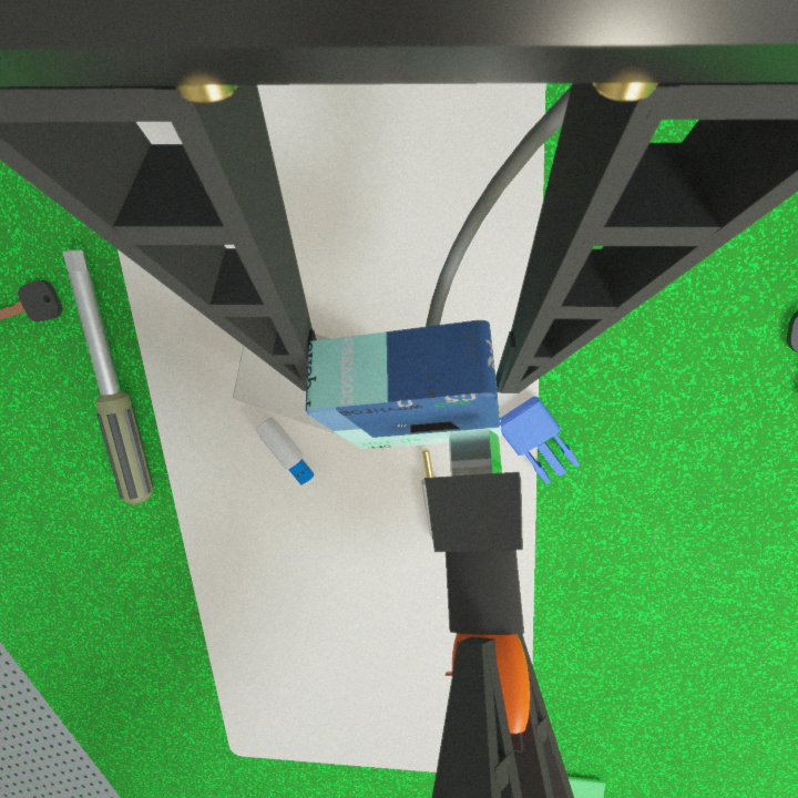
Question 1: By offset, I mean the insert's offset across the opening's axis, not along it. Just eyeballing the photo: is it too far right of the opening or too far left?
It's too far right.
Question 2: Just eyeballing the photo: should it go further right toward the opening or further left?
It should go further left.
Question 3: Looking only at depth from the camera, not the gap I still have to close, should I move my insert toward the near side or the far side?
Toward the far side.
